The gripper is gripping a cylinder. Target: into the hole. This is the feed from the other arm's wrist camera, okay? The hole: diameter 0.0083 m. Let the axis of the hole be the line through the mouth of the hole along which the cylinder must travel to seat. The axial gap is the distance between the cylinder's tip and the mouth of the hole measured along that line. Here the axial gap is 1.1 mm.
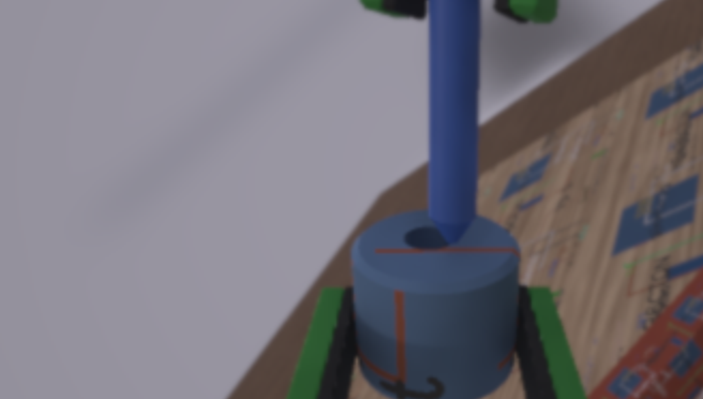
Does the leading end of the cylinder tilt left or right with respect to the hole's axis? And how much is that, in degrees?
0°
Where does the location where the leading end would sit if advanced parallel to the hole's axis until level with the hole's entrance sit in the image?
[452, 248]
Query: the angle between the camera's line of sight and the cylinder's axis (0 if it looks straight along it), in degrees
67
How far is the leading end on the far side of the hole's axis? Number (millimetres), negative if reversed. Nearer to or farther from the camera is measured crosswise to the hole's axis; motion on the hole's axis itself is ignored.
-3.5
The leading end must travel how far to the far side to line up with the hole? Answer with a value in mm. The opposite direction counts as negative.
3.5
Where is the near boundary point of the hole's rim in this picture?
[428, 250]
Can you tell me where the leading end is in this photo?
[452, 241]
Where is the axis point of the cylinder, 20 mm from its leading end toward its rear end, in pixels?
[453, 114]
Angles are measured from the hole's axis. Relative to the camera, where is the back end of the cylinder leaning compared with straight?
Away from the camera
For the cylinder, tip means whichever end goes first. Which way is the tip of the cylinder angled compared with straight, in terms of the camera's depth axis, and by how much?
Toward the camera, 5°
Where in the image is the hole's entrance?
[429, 237]
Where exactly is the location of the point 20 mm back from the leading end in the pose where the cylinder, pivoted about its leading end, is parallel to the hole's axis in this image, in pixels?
[453, 117]
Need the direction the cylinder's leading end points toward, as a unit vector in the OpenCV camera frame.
[-0.01, 0.96, 0.28]
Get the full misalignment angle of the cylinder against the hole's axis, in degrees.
5
